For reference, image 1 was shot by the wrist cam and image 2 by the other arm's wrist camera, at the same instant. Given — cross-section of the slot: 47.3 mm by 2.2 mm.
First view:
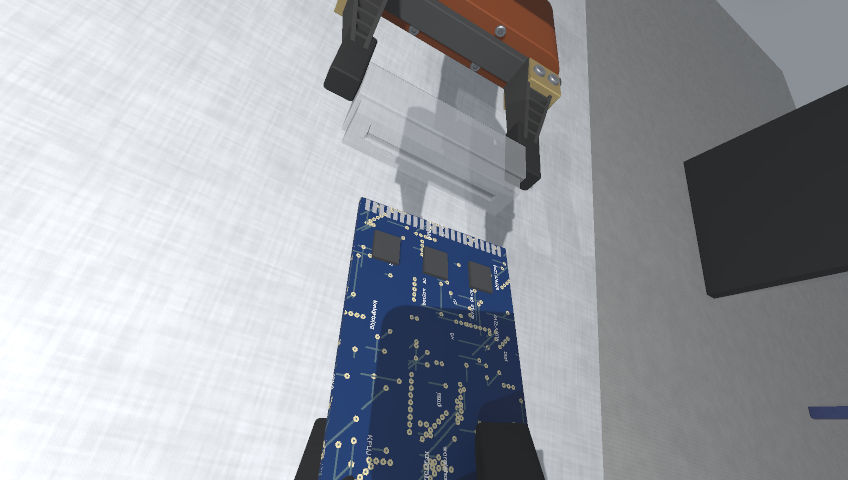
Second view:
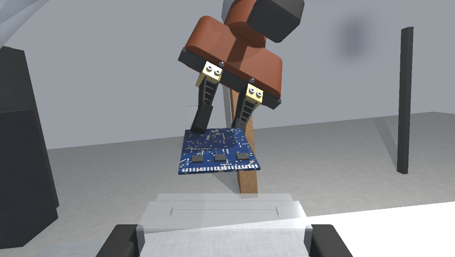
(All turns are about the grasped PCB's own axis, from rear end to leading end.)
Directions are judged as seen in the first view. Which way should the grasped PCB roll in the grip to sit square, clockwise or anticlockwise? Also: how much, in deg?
28° anticlockwise

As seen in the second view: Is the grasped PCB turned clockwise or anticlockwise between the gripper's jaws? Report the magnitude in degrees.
28° anticlockwise

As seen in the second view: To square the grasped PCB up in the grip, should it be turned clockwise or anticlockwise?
Clockwise

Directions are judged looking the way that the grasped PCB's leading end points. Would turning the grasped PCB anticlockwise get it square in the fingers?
Yes
